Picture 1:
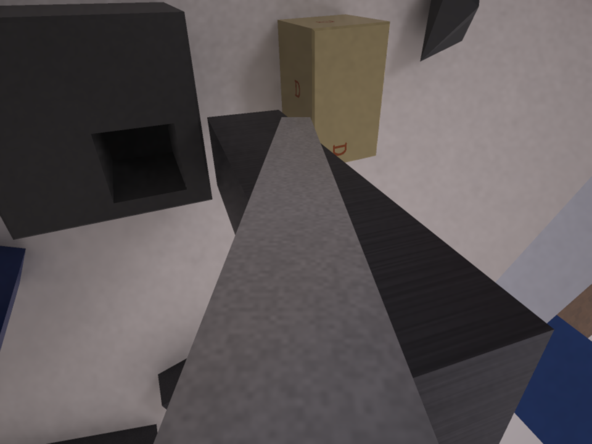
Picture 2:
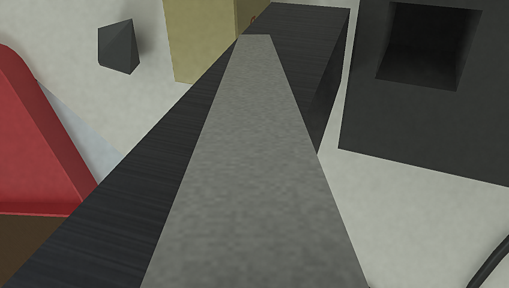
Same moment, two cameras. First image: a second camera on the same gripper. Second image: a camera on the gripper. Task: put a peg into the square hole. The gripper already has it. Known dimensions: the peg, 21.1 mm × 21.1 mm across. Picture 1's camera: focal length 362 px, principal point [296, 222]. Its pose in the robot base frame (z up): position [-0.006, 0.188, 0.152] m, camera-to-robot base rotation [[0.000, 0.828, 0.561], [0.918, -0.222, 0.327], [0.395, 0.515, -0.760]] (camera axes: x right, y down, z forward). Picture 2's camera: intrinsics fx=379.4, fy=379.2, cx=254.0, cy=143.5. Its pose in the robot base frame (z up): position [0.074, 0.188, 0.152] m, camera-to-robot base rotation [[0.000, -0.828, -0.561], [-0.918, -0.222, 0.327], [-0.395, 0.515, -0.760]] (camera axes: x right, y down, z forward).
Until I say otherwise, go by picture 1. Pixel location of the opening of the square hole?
[143, 164]
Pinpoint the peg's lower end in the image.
[247, 148]
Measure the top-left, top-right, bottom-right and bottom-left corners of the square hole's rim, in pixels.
[90, 133], [174, 123], [186, 189], [113, 203]
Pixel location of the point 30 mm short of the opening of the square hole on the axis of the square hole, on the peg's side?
[153, 216]
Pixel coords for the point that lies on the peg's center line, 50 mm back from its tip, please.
[301, 229]
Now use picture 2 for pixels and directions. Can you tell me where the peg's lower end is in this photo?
[307, 43]
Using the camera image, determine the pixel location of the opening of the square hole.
[423, 47]
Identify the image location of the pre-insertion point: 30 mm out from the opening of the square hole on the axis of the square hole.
[415, 95]
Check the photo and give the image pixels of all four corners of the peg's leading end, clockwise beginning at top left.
[271, 1], [350, 8], [341, 81], [271, 72]
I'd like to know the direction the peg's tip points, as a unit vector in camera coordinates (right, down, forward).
[0.32, -0.58, 0.75]
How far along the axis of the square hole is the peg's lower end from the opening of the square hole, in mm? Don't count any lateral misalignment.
4.2 mm
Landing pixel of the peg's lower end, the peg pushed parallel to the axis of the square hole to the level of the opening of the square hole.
[311, 38]
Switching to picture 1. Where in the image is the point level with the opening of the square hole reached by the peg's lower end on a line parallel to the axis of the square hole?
[243, 143]
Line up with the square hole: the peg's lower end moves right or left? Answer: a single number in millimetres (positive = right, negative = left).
-29.4
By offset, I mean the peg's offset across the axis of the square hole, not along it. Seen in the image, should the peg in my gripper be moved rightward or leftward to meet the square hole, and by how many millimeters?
Leftward, 29.4 mm
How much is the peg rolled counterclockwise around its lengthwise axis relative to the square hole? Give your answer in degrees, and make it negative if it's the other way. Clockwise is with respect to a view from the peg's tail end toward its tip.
0
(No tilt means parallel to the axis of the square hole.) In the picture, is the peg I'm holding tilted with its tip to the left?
No
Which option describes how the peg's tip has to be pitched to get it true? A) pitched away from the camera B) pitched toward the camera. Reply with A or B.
B
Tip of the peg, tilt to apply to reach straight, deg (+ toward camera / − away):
5°
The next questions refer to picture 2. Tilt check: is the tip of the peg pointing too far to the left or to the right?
left
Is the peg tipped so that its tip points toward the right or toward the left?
Its tip points toward the left.
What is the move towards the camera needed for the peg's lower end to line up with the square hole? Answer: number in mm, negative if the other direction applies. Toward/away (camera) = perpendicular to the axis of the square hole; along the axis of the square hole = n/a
11.4
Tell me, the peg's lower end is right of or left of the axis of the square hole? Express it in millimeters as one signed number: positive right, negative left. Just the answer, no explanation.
-27.9
